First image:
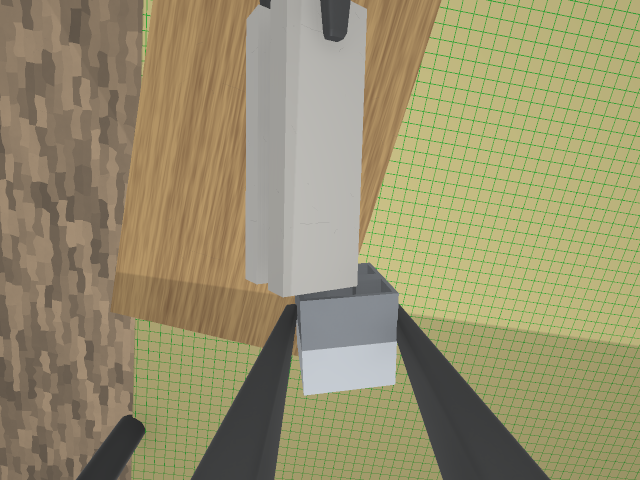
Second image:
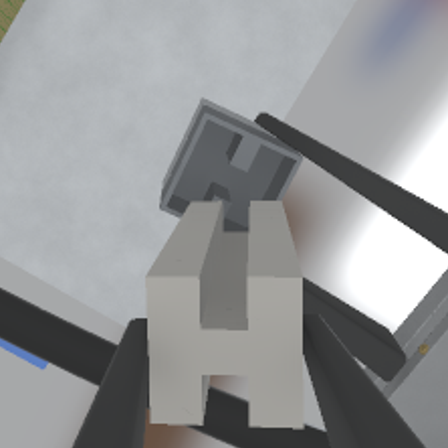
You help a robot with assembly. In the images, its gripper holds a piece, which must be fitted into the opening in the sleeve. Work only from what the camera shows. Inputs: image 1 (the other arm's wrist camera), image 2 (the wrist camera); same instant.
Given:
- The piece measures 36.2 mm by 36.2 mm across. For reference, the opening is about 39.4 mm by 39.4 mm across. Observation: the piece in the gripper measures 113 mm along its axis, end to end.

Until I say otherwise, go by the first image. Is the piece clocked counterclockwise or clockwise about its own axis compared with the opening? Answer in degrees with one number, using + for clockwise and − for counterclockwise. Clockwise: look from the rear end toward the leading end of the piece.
-27
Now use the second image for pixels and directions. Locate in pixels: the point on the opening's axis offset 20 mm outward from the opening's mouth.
[234, 197]
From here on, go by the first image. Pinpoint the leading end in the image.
[299, 282]
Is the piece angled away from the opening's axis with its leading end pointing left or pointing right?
left
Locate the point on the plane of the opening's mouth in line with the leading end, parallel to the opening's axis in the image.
[300, 292]
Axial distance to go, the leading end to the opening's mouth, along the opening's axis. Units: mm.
4.9 mm
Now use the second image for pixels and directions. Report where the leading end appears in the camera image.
[236, 245]
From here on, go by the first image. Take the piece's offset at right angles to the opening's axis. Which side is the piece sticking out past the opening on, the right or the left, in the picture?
left
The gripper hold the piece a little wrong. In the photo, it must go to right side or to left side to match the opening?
Right side
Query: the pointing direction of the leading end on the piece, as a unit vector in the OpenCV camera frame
[-0.02, 1.00, 0.09]
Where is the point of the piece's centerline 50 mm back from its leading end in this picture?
[301, 168]
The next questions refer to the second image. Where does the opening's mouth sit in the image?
[230, 183]
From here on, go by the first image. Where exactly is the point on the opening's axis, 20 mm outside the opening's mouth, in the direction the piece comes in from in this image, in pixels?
[339, 240]
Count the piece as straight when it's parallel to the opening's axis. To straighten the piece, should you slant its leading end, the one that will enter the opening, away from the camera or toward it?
away
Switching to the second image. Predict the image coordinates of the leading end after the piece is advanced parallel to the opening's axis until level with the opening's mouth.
[235, 241]
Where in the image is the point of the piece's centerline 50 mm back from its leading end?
[232, 279]
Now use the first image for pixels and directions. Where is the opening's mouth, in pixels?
[340, 279]
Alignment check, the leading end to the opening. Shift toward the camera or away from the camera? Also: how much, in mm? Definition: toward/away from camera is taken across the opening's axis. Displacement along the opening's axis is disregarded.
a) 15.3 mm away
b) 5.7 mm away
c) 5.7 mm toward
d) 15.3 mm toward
a
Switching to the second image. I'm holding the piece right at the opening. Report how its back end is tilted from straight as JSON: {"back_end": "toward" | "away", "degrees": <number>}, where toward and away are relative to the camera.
{"back_end": "toward", "degrees": 8}
